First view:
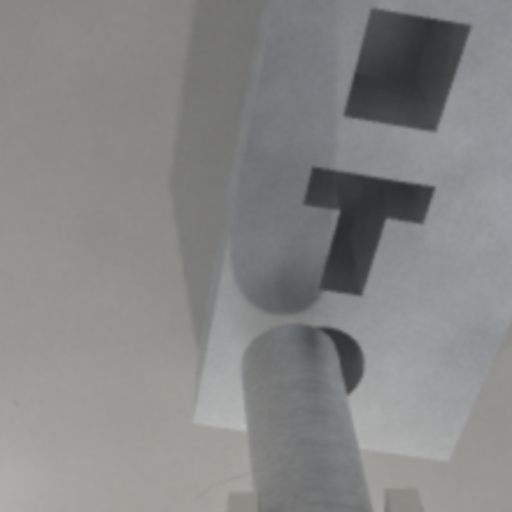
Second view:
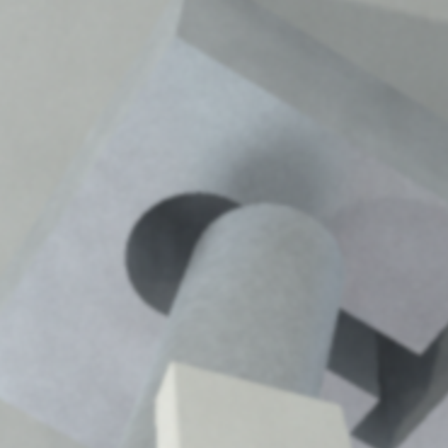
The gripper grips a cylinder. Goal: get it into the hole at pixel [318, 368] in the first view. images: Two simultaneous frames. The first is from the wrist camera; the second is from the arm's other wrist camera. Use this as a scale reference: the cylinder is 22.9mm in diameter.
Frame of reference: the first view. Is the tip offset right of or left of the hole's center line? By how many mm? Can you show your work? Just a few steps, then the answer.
Tip at [288, 365], hole at [318, 368]
Gap along the axis ≈ 13.2 mm
Pushed straight in, it lands at [286, 336]
Its miss has a component of 28.0 px left
Scale that way ≈ 4.08 px/mm
Offset = 28.0 / 4.08 = 6.9 mm
Answer: 6.9 mm left
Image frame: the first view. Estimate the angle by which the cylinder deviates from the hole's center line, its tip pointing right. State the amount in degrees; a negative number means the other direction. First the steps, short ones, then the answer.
Tip at [288, 365]
30 mm back along its center line: [303, 450]
If it were straight, that would be at [294, 440]
The difference has a component of 7.4 px right
At about 4.78 px/mm, that's 7.4 / 4.78 = 1.5 mm
Its back end leans asin(1.5 / 30) = 3° that way, so its tip points left
Answer: -3
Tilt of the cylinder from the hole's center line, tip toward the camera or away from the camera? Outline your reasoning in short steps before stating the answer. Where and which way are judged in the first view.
Tip at [288, 365]
30 mm back along its center line: [303, 450]
If it were straight, that would be at [294, 440]
The difference has a component of 11.4 px away from the camera
At about 3.83 px/mm, that's 11.4 / 3.83 = 3.0 mm
Its back end leans asin(3.0 / 30) = 6° that way, so its tip points toward the camera
Answer: Toward
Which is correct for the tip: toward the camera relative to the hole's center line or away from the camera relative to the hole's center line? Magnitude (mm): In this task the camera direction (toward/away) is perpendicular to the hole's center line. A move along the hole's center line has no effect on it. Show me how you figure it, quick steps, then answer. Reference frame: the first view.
The first view: tip at [288, 365], hole at [318, 368]
The second view: tip at [266, 273], hole at [196, 259]
Let g be the gap along the axis, d the offset away from the first view's camera, and s the offset to the right in the first view
s ≈ -6.9 mm
In the first view it looks -1.7 mm out along the axis: 0.53 g + 0.85 d + 0.02 s = -1.7
In the second view it looks 10.7 mm across the axis (right is positive): -0.99 d - 0.11 s = 10.7
Solving: g = 13.2 mm, d = -10.0 mm
Answer: 10.0 mm toward
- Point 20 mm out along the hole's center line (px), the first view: [323, 413]
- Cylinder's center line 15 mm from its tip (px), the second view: [251, 324]
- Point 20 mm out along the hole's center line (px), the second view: [186, 319]
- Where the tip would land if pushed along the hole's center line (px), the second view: [269, 235]
